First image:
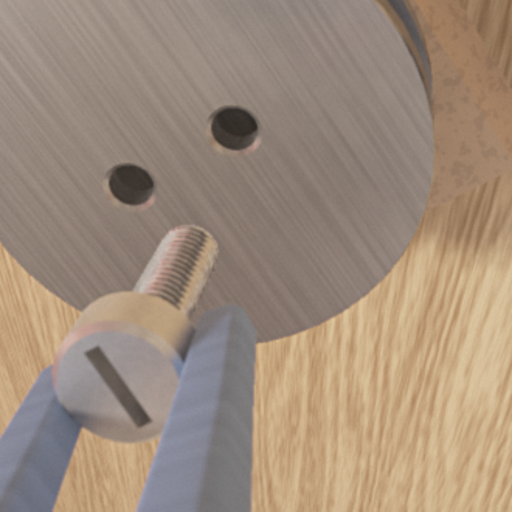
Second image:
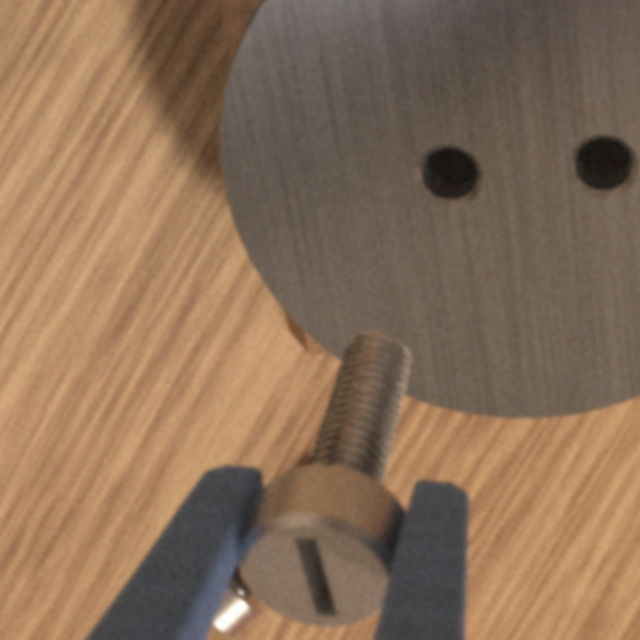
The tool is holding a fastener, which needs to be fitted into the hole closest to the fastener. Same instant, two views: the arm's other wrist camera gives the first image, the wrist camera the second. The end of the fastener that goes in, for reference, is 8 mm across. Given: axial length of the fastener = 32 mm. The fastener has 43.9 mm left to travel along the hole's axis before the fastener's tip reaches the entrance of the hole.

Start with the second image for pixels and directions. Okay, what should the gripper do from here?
Swing the fastener's tail end 6 deg to the near side, pivoting on its leading end. Shift the fastener 1 mm right and 4 mm to the near side. Then slide it straight in.
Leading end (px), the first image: [190, 250]
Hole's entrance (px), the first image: [233, 131]
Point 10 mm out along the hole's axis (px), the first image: [225, 157]
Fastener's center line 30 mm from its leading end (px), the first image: [125, 374]
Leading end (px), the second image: [378, 356]
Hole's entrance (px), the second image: [448, 176]
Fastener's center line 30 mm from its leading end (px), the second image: [322, 558]
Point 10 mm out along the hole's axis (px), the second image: [439, 206]
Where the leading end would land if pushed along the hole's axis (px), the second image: [433, 194]
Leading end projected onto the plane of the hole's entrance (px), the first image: [237, 112]

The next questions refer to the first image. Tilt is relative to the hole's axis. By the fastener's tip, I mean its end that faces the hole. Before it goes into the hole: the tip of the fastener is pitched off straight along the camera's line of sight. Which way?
Away from the lens
